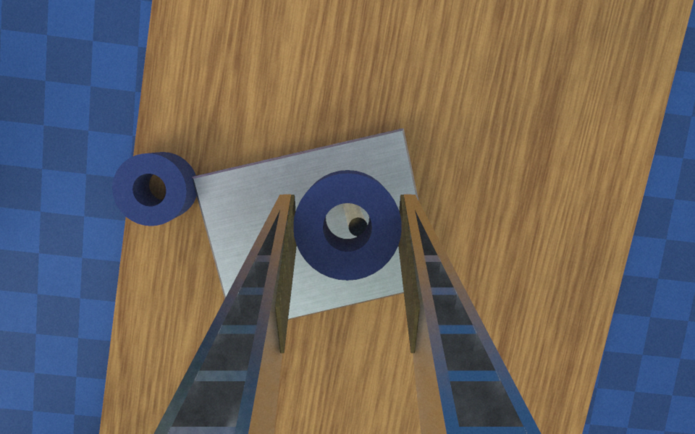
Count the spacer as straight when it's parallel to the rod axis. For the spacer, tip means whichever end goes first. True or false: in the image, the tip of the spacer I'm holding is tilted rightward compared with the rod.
True
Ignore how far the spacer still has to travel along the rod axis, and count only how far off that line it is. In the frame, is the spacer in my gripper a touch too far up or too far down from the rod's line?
up
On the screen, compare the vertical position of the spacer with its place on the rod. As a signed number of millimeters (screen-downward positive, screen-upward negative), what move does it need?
+3.9 mm
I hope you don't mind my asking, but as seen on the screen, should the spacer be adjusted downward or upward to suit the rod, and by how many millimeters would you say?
Downward, 3.9 mm
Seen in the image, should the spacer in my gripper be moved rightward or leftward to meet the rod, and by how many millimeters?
Rightward, 3.6 mm
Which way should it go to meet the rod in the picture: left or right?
Right
